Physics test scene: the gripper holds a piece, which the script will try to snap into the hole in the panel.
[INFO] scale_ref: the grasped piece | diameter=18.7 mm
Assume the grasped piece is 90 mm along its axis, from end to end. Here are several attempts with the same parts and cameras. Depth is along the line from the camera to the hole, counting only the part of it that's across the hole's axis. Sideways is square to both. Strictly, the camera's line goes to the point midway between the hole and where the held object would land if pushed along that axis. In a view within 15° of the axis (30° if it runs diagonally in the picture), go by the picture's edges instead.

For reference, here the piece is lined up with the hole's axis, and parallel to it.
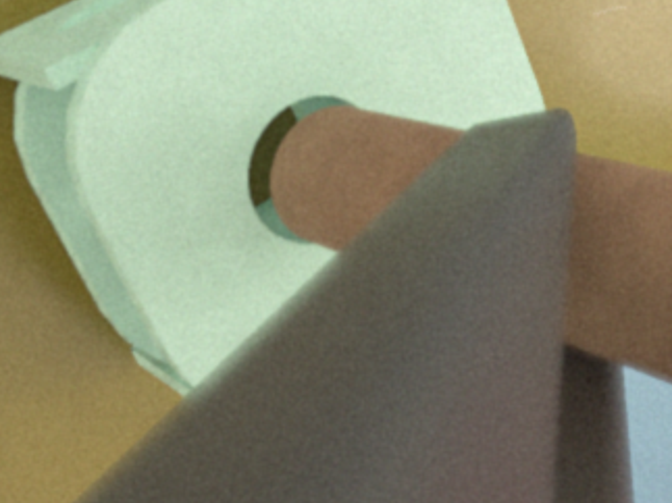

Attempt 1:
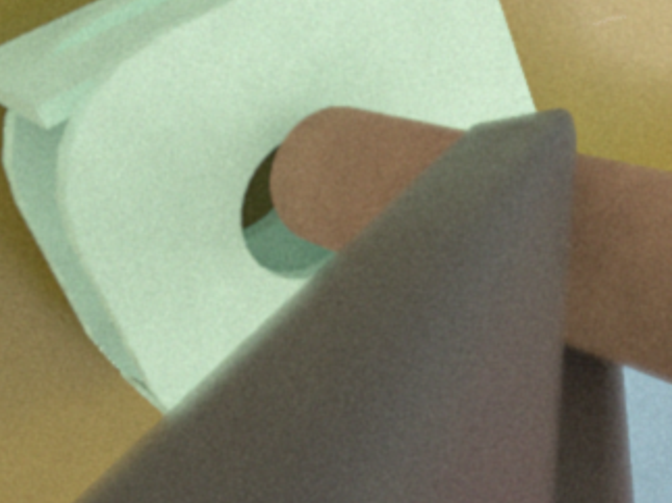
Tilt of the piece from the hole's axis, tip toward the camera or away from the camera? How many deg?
Away, 2°
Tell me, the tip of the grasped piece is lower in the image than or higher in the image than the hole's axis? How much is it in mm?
Higher, 4.8 mm
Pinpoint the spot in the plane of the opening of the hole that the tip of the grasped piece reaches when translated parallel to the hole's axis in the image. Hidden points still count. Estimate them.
[325, 171]

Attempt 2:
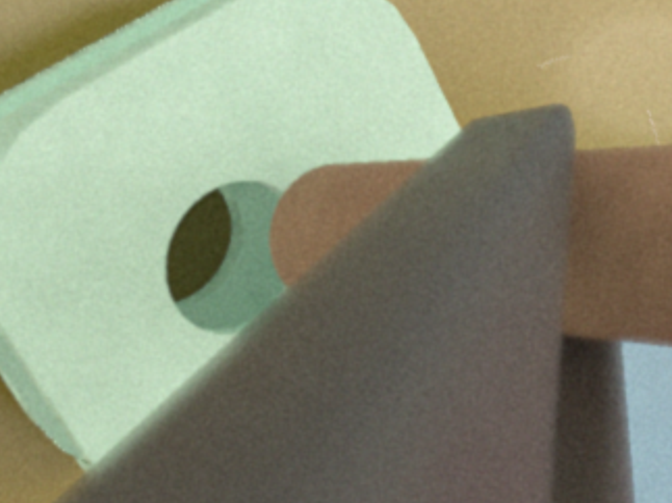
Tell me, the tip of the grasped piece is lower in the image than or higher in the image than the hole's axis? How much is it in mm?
Higher, 5.7 mm
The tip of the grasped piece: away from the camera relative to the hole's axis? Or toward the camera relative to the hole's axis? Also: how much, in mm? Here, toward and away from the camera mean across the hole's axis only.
Away, 7.3 mm
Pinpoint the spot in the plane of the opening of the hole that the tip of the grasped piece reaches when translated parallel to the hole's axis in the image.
[299, 227]

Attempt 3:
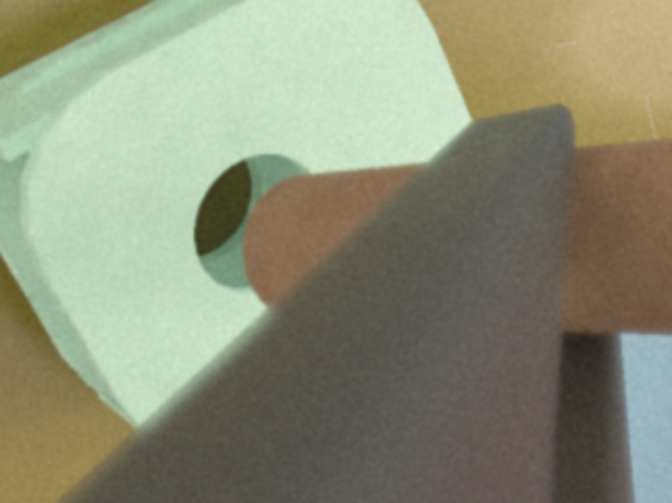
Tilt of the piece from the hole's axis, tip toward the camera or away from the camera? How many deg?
Toward, 1°
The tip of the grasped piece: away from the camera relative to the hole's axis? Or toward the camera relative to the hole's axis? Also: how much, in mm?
Toward, 4.1 mm
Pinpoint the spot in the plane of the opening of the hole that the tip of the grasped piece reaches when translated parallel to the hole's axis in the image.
[235, 220]

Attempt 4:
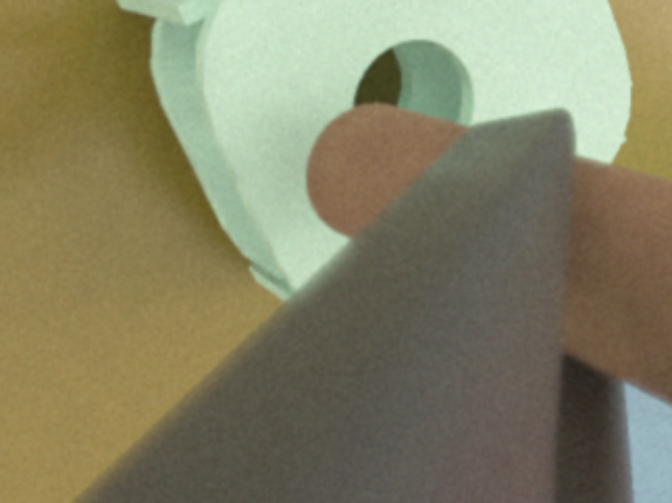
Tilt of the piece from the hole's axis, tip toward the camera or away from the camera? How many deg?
Away, 2°
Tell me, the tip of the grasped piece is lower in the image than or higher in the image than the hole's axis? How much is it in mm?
Lower, 10.8 mm
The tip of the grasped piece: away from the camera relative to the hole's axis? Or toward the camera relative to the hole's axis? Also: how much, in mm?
Toward, 8.7 mm
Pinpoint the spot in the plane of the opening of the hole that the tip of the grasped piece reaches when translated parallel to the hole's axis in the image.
[339, 157]

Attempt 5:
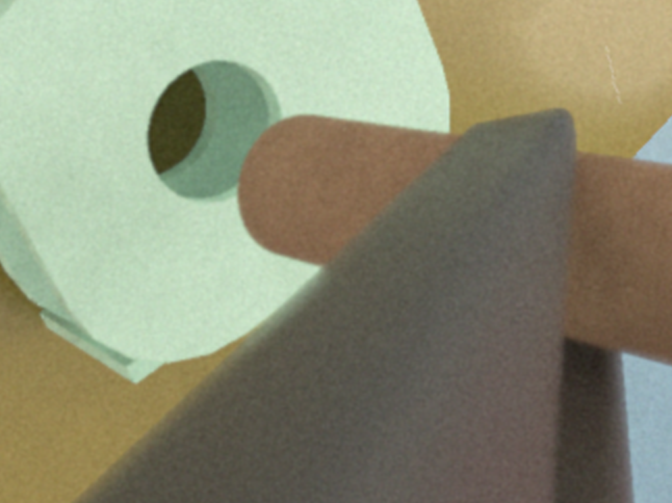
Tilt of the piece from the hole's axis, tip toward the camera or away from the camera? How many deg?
Toward, 4°
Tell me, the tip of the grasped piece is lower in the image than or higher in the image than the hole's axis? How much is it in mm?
Lower, 4.3 mm
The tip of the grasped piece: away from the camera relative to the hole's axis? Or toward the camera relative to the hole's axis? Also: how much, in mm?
Away, 2.7 mm
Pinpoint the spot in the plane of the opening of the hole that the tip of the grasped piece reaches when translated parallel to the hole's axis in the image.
[224, 164]
